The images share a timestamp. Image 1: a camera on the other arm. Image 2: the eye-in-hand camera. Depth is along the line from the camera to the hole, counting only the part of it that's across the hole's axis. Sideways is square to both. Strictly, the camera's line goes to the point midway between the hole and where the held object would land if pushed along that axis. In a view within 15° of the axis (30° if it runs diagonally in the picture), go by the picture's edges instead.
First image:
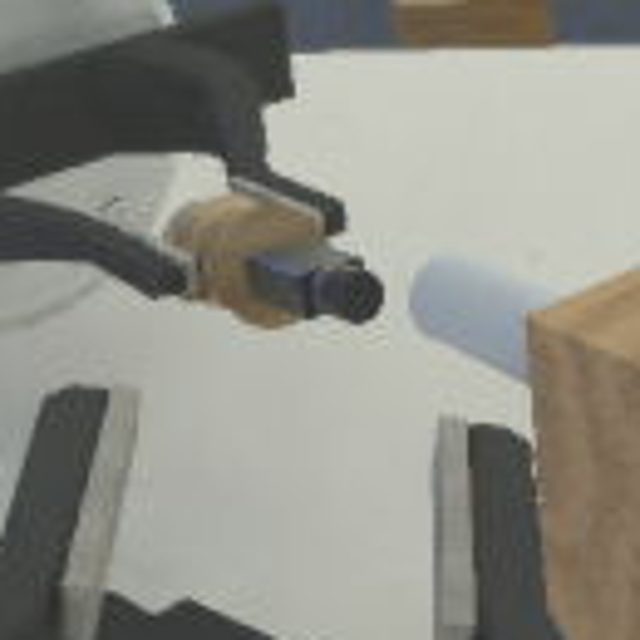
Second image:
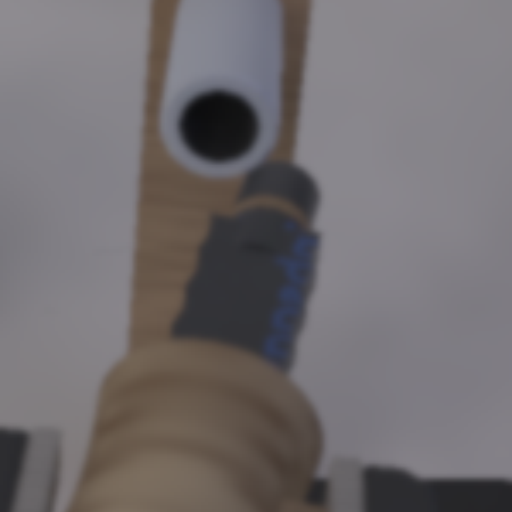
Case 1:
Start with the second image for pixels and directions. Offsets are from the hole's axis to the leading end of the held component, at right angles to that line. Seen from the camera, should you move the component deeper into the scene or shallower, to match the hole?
Shallower

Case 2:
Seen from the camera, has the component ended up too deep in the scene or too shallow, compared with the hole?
Too deep

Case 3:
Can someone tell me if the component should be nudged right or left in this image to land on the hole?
It should be nudged left.

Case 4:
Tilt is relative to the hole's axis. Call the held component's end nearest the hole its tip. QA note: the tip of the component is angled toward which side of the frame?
Right

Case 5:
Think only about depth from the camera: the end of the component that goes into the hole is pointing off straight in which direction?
Toward the camera

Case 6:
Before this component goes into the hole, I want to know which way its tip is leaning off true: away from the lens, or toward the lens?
Toward the lens
